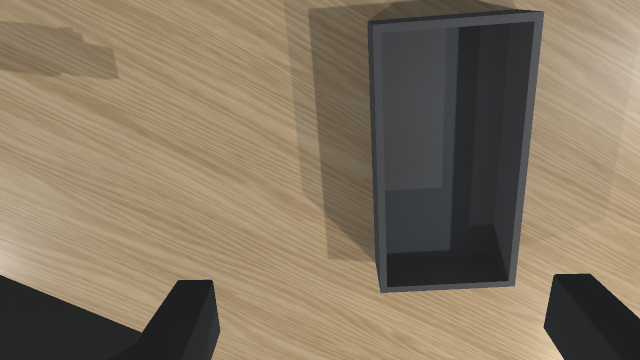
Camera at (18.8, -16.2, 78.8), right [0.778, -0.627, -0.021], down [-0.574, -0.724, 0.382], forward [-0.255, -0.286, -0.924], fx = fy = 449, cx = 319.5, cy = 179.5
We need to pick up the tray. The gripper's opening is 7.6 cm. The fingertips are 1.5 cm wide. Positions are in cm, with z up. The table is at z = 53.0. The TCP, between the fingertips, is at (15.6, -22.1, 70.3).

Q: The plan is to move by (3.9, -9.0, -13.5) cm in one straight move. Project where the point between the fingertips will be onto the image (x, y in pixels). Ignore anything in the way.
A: (510, 216)

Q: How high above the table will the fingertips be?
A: 3.8 cm

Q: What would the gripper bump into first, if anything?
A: Nothing
